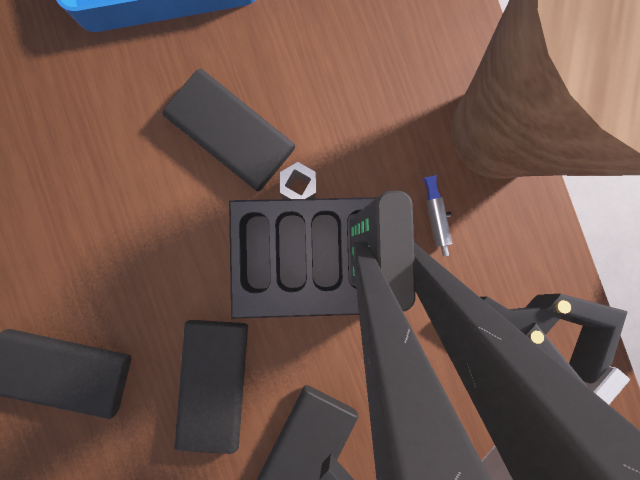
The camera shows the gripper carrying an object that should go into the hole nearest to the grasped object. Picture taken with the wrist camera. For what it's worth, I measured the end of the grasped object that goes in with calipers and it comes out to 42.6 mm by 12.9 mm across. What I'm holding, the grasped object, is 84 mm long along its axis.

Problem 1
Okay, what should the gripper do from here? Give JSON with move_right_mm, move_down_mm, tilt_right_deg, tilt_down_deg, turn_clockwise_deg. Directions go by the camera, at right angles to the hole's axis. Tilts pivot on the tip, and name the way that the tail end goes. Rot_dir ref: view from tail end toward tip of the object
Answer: {"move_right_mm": 1.0, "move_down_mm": -0.8, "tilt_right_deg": 0, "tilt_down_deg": 0, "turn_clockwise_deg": 0}
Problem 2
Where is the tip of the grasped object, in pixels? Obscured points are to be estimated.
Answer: (360, 251)
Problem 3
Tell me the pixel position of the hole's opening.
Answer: (362, 249)
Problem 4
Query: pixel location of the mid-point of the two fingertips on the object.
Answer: (382, 249)
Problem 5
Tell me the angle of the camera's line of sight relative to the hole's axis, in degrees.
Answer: 9°
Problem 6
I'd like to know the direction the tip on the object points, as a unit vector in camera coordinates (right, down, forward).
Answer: [-0.03, 0.03, 1.00]
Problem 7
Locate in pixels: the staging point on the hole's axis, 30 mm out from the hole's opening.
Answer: (371, 249)
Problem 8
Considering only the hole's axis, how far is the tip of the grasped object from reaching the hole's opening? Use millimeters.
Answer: Unclear when looking along the axis: probably 0 to 12 mm. A look from the side would settle it.
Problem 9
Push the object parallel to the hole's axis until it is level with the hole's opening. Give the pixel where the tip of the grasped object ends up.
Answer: (360, 251)
